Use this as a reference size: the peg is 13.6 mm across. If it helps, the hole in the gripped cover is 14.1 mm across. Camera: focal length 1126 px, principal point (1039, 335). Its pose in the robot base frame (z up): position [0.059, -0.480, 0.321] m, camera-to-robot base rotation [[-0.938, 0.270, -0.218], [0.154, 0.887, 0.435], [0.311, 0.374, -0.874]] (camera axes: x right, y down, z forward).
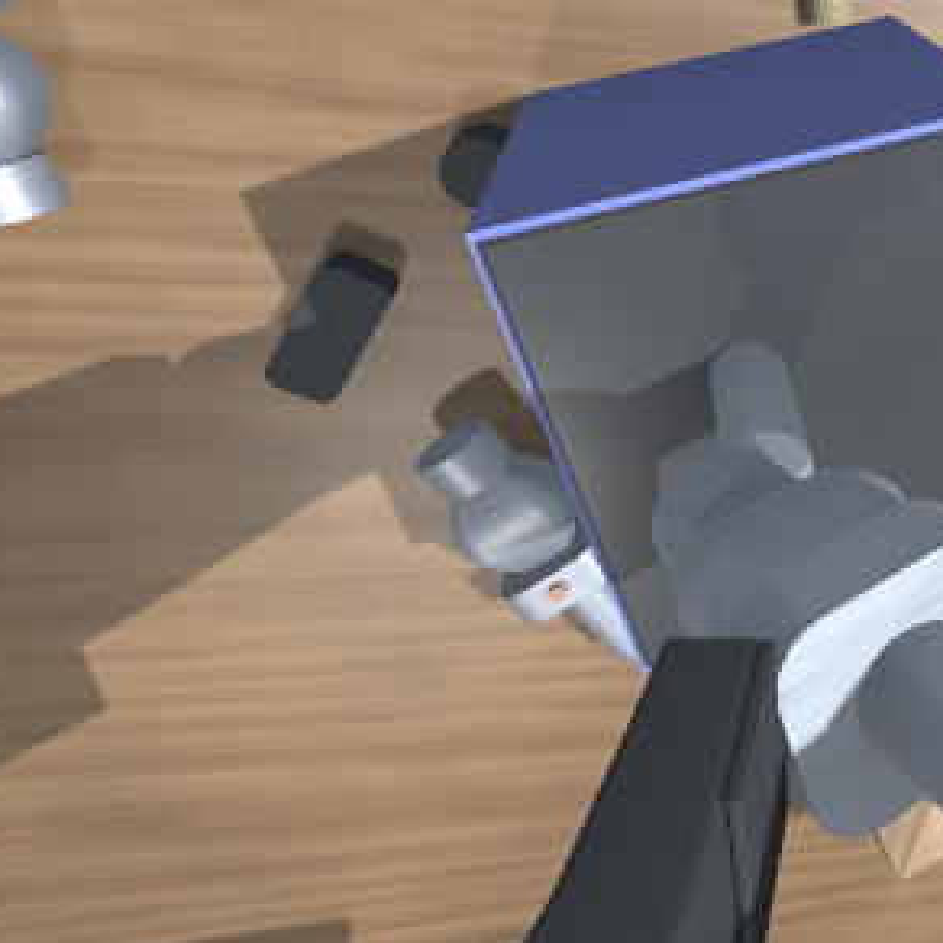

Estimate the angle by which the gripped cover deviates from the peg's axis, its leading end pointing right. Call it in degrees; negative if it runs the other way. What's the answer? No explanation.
-20
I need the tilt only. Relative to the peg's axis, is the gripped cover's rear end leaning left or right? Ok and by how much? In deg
Right, 20°
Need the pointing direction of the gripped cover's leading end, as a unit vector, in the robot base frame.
[0.35, 0.02, -0.94]
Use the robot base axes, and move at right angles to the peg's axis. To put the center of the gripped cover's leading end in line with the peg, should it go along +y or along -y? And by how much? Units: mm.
0 mm
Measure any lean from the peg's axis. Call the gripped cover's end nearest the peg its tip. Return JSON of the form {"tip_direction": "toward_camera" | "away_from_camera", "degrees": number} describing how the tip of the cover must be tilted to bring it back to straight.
{"tip_direction": "toward_camera", "degrees": 4}
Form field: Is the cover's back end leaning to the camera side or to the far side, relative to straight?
The back end leans 4° to the camera side.
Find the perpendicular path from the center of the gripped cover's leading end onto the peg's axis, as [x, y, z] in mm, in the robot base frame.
[-7.9, 0.2, 0.0]
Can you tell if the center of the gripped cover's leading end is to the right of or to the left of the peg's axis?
Left
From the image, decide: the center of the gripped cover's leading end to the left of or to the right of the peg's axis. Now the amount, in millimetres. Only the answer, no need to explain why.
Left, 8 mm
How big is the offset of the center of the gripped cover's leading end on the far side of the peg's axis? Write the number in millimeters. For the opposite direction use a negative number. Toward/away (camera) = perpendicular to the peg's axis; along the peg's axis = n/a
1
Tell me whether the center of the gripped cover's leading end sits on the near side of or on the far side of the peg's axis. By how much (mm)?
Far side, 1 mm
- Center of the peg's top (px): (768, 470)
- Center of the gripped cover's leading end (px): (721, 513)
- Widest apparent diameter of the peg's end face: 90 px
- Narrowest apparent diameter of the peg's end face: 76 px
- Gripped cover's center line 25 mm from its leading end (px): (799, 581)
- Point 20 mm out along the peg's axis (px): (783, 538)
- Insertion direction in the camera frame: [-0.31, -0.37, 0.87]
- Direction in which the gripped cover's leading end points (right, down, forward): [-0.62, -0.24, 0.75]
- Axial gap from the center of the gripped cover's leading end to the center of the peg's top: 9 mm
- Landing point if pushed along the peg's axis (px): (717, 484)
